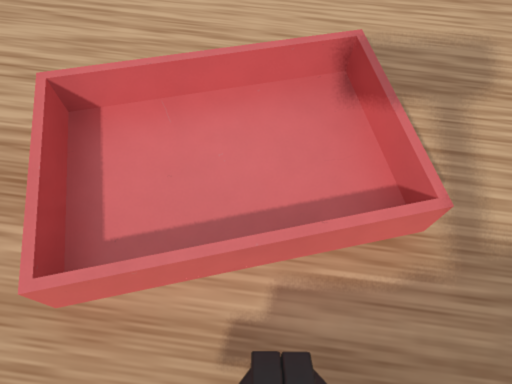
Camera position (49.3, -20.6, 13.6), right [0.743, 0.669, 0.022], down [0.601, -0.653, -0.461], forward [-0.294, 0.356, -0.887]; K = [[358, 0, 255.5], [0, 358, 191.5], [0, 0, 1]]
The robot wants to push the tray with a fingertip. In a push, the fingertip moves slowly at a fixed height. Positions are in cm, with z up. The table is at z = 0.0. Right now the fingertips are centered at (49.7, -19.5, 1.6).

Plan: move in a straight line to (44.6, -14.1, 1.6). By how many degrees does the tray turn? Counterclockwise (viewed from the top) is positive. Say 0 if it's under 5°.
11

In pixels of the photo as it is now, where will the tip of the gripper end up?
(271, 155)

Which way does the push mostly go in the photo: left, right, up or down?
up

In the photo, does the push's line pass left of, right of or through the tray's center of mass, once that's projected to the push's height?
Right of it
